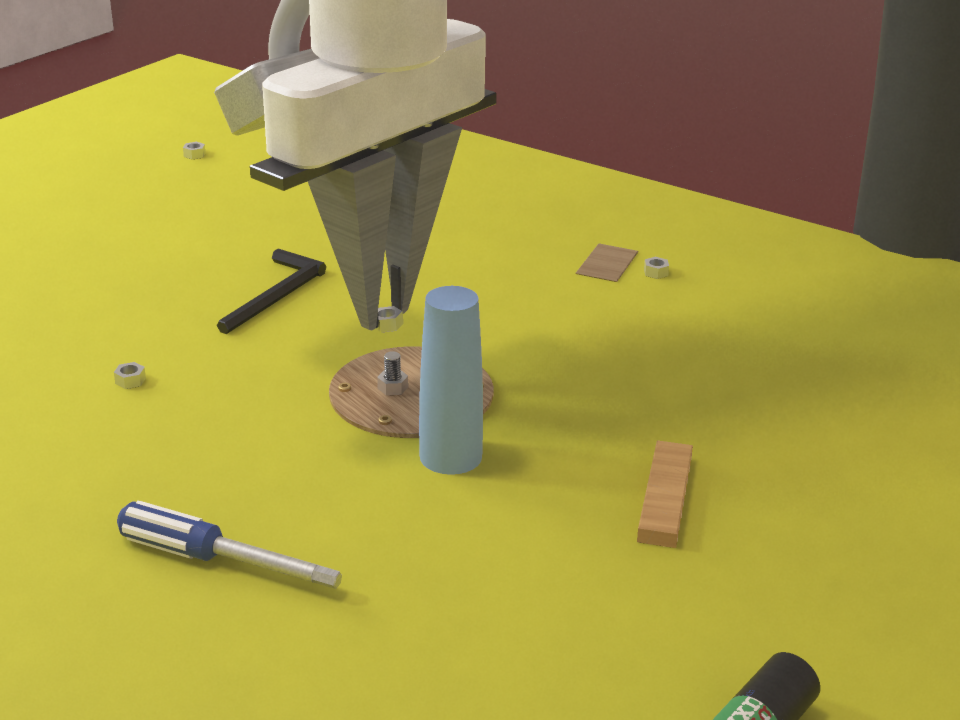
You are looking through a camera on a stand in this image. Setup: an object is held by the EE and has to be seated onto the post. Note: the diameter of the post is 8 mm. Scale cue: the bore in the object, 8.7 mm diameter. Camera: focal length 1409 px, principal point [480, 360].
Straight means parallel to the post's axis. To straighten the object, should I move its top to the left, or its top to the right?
Top to the right
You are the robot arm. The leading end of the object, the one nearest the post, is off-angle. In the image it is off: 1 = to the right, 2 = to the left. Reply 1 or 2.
1
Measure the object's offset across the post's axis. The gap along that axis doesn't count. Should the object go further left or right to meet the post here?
right
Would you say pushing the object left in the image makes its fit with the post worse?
Yes
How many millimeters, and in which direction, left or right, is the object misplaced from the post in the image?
1.7 mm, left
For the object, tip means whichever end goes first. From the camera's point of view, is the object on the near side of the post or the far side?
The far side.
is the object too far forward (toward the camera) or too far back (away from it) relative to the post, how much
too far back, 1.6 mm
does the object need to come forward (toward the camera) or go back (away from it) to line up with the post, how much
forward, 1.6 mm
